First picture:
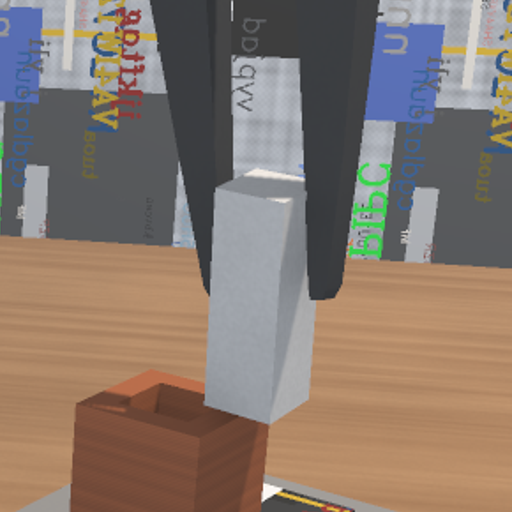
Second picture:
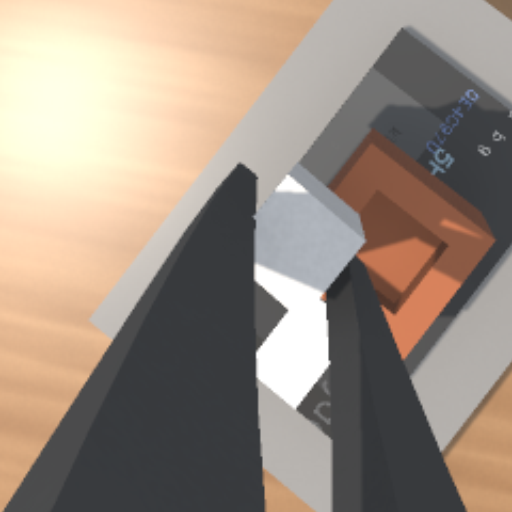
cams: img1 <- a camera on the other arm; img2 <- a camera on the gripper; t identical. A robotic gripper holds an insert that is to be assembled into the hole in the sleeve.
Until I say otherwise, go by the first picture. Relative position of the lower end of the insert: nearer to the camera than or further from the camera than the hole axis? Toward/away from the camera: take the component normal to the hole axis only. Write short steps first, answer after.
Tip at [256, 402], hole at [174, 401]
Gap along the axis ≈ 1.8 mm
Pushed straight in, it lands at [255, 414]
Its miss has a component of 6.1 px nearer to the camera
Scale that way ≈ 2.4 px/mm
Offset = 6.1 / 2.4 = 2.5 mm
=> nearer
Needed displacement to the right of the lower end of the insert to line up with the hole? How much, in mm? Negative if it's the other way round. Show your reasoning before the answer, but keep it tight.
Tip at [256, 402], hole at [174, 401]
Gap along the axis ≈ 1.8 mm
Pushed straight in, it lands at [255, 414]
Its miss has a component of 81.9 px to the right
Scale that way ≈ 7.22 px/mm
Offset = 81.9 / 7.22 = 11.3 mm
=> -11.3
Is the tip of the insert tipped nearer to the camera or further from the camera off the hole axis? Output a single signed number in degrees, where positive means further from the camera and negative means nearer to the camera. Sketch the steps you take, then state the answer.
If it were straight, the insert would be seen about 70° from end-on
It's seen about 65° from end-on
Its tail end leans 70 - 65 = 5° nearer to the camera, so its tip points further from the camera
=> 5
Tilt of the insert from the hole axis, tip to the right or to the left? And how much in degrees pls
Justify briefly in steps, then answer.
Tip at [256, 402]
30 mm back along its center line: [269, 196]
If it were straight, that would be at [276, 191]
The difference has a component of 6.8 px to the left
At about 7.69 px/mm, that's 6.8 / 7.69 = 0.9 mm
Its tail end leans asin(0.9 / 30) = 2° that way, so its tip points to the right
=> 2° right
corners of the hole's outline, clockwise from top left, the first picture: [117, 402], [160, 382], [230, 400], [188, 422]
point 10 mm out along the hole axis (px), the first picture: [179, 334]
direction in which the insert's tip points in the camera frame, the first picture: [0.03, 0.90, 0.43]
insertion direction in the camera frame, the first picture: [-0.01, 0.93, 0.36]
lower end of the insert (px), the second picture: [302, 219]
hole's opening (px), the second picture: [386, 252]
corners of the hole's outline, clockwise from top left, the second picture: [377, 189], [448, 245], [394, 315], [324, 258]
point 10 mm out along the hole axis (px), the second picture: [386, 268]
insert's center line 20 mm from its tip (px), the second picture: [298, 235]
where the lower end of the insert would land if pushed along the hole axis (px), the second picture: [303, 216]
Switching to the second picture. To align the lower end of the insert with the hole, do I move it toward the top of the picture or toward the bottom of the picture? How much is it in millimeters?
4.3 mm down
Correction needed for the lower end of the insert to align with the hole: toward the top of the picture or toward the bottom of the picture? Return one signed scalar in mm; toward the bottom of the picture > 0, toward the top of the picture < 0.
4.3
